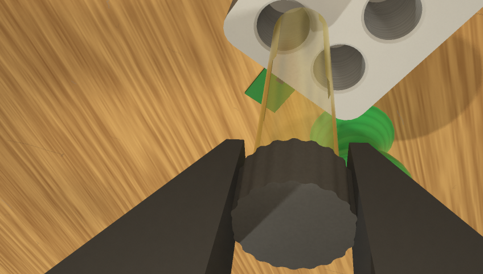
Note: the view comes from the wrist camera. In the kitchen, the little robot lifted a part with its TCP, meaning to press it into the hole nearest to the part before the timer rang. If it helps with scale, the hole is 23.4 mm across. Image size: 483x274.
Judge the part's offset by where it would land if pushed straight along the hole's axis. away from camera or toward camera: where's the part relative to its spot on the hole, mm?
toward camera, 1.5 mm
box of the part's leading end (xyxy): [276, 9, 325, 55]
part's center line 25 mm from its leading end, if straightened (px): [299, 60]
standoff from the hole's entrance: 0.88 cm
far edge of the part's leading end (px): [298, 55]
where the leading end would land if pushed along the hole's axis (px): [301, 25]
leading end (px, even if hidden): [300, 33]
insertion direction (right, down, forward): [0.12, -0.58, 0.80]
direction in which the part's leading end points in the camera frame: [0.12, -0.58, 0.80]
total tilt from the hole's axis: 0°
